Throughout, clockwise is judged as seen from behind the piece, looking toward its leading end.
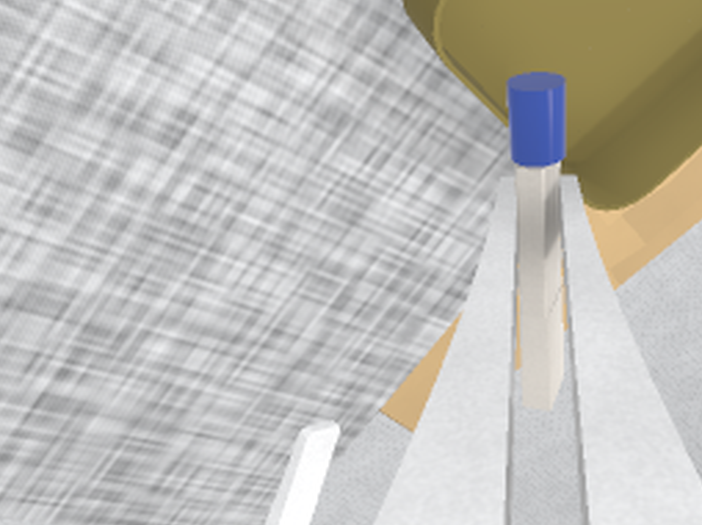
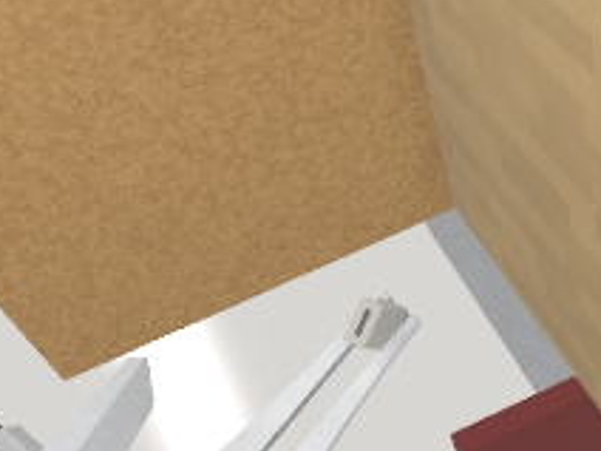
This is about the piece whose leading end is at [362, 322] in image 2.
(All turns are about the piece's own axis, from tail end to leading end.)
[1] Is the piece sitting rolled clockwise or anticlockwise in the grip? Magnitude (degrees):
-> clockwise, 14.7°

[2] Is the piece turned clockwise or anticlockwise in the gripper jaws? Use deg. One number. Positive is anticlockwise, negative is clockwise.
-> -14.7
